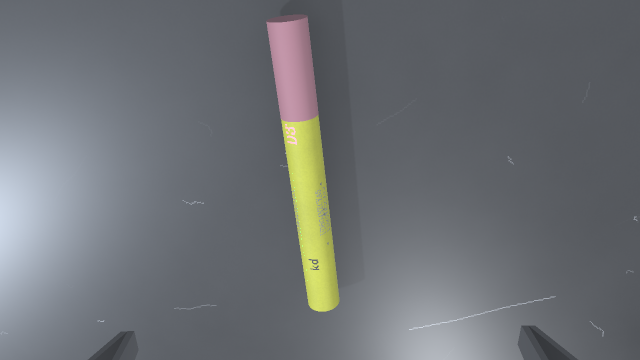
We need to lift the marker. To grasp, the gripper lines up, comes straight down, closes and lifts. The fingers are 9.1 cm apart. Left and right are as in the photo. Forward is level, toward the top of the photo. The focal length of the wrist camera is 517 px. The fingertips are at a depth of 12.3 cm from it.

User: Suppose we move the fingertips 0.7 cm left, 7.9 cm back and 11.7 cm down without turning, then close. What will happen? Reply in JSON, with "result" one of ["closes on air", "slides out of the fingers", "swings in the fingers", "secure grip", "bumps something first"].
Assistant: {"result": "secure grip"}
